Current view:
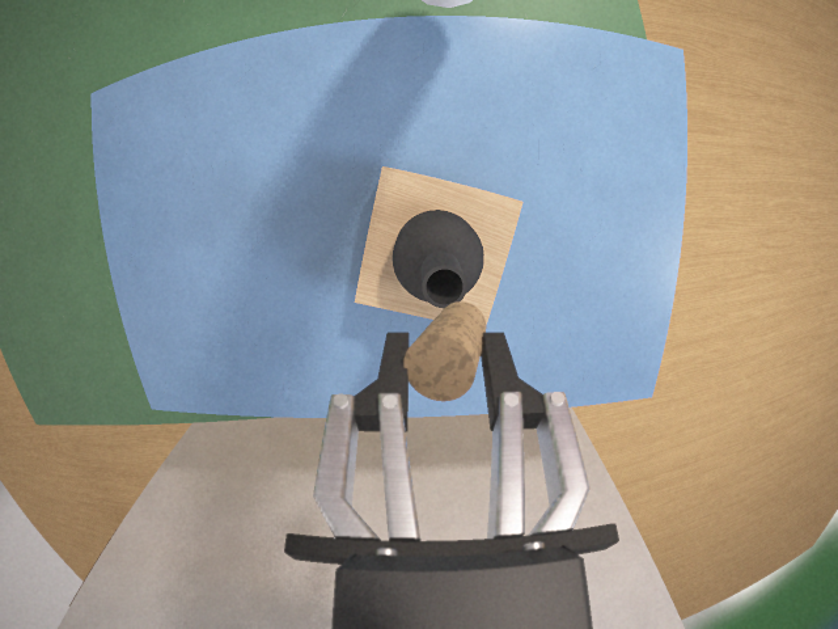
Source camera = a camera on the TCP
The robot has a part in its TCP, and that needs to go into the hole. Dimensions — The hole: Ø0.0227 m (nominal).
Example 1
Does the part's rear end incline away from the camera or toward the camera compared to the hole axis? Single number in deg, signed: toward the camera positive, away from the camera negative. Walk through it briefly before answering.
Tip at [462, 325]
30 mm back along its center line: [446, 354]
If it were straight, that would be at [471, 358]
The difference has a component of 7.8 px toward the camera
At about 2.55 px/mm, that's 7.8 / 2.55 = 3.1 mm
Its rear end leans asin(3.1 / 30) = 6° that way, so its tip points away from the camera
Final answer: 6
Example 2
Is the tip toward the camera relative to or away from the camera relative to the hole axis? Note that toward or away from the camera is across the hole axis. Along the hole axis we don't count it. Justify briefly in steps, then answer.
Tip at [462, 325], hole at [444, 287]
Gap along the axis ≈ 80.4 mm
Pushed straight in, it lands at [448, 274]
Its miss has a component of 11.7 px toward the camera
Scale that way ≈ 1.57 px/mm
Offset = 11.7 / 1.57 = 7.5 mm
Final answer: toward
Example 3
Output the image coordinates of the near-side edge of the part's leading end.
[457, 301]
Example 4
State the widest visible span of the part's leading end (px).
48 px
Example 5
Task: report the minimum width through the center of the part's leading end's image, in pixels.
45 px
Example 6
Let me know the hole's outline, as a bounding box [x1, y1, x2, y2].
[426, 269, 462, 304]
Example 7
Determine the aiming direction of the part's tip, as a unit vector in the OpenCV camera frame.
[0.28, -0.31, 0.91]
